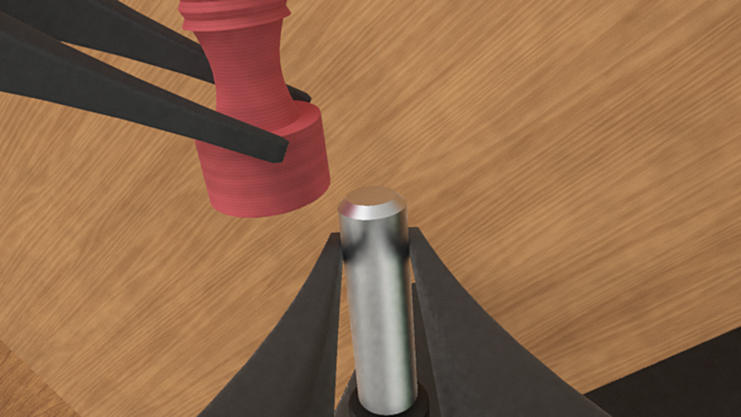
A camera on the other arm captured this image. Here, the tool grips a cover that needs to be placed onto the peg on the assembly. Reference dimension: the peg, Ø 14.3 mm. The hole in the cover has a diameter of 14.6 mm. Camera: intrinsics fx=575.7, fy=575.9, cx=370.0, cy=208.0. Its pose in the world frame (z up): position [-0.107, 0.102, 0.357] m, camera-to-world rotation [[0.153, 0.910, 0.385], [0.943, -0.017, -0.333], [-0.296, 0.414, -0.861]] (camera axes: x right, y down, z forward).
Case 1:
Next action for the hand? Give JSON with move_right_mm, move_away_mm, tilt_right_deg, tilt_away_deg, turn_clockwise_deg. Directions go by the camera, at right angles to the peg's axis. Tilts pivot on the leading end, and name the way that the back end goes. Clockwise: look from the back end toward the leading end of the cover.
{"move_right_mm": 20.2, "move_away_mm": -4.7, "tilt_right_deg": 1, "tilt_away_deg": 3, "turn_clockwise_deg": 0}
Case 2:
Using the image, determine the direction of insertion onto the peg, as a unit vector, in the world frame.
[1.00, -0.08, -0.01]
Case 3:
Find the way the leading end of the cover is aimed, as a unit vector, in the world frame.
[0.99, -0.08, -0.06]
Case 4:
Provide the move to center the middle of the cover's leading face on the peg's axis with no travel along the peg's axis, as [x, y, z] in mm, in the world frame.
[1.6, 20.3, -4.1]
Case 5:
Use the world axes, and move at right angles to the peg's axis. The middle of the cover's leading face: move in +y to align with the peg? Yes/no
Yes
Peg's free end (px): (371, 195)
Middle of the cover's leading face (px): (271, 189)
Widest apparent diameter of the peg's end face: 50 px
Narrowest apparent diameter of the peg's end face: 20 px
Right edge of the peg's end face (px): (395, 192)
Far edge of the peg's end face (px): (368, 186)
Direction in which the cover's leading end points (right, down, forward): [0.10, 0.88, 0.46]
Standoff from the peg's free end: 2 mm
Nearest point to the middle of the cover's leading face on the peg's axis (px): (370, 185)
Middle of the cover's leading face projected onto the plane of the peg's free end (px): (272, 198)
